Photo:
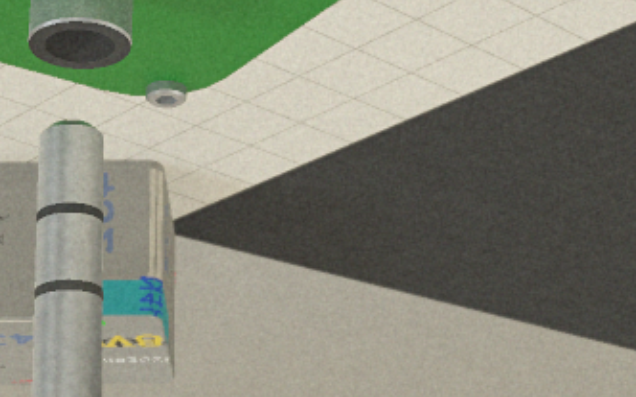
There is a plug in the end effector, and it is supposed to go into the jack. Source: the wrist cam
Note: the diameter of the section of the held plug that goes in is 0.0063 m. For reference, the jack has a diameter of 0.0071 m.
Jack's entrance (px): [79, 45]
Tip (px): [71, 129]
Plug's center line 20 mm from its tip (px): [68, 327]
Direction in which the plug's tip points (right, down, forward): [-0.02, -0.85, 0.52]
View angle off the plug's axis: 65 degrees
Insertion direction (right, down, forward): [0.00, -0.85, 0.52]
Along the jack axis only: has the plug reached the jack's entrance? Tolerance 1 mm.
No
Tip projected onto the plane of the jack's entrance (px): [74, 57]
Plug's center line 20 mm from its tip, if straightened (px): [62, 328]
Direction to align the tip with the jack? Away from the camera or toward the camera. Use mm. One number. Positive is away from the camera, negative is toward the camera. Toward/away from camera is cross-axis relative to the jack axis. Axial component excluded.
-2.6
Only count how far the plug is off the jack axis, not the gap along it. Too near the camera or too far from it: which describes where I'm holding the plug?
Too far from it.
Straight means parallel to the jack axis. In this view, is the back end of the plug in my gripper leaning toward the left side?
No
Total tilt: 2 degrees
